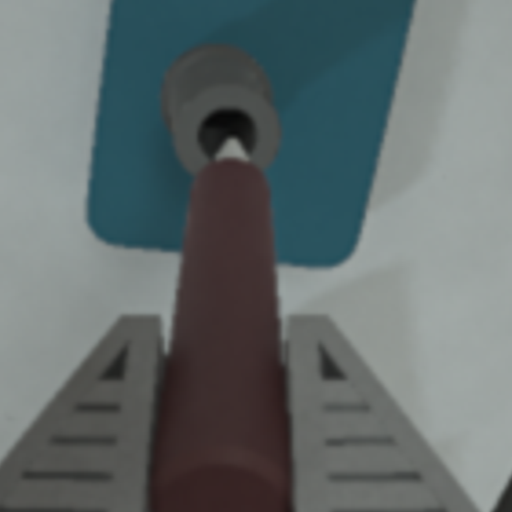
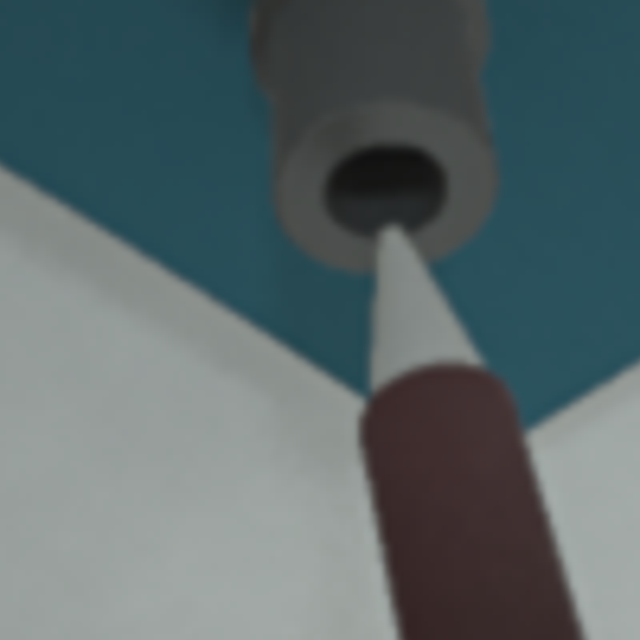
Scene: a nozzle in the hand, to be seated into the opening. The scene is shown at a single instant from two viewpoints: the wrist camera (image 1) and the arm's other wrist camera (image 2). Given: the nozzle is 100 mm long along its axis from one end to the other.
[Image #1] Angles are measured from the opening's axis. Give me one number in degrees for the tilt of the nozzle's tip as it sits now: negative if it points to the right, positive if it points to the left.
-6°

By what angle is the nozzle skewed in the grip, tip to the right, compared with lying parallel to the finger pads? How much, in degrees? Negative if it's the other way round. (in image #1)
0
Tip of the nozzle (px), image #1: [232, 143]
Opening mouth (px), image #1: [227, 136]
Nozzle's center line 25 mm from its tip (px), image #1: [230, 191]
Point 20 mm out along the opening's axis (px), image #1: [238, 169]
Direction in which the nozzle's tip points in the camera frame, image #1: [-0.01, -0.53, 0.85]
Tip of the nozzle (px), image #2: [391, 236]
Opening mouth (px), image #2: [386, 192]
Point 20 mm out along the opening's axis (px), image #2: [402, 334]
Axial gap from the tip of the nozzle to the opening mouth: 6.2 mm
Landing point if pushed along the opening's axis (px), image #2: [387, 195]
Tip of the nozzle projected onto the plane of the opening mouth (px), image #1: [229, 134]

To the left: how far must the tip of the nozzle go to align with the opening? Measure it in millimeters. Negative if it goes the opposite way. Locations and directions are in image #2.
0.0
